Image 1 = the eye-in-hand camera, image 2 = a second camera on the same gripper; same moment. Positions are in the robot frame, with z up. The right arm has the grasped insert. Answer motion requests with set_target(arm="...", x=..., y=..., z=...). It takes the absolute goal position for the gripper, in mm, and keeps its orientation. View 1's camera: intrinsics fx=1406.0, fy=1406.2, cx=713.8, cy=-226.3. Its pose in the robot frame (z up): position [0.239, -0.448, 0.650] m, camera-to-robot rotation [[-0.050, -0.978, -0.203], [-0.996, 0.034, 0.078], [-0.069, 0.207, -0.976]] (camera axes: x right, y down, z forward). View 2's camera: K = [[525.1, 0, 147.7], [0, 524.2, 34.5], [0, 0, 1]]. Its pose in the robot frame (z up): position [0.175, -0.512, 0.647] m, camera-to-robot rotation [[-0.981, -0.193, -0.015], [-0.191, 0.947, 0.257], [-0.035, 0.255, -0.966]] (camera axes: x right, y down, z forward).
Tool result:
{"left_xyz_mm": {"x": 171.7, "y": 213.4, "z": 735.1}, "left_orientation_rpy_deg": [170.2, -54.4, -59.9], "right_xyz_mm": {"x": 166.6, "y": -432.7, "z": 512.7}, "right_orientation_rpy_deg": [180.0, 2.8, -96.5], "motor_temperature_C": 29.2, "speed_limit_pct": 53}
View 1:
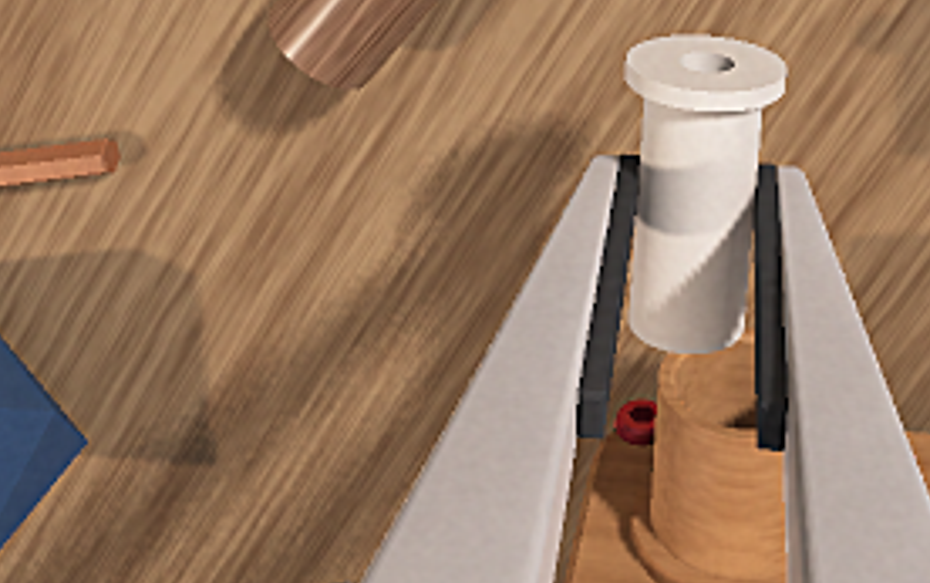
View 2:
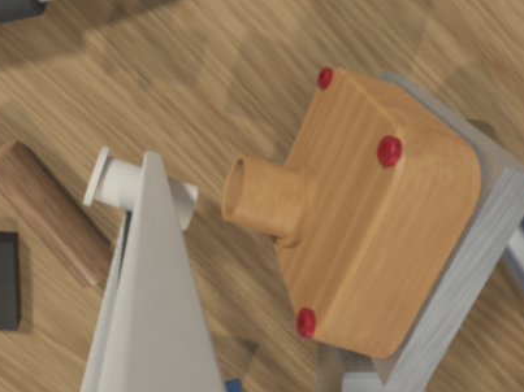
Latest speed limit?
53%
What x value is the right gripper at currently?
166.6
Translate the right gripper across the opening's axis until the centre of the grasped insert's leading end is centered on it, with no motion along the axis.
set_target(arm="right", x=165.8, y=-439.4, z=505.9)
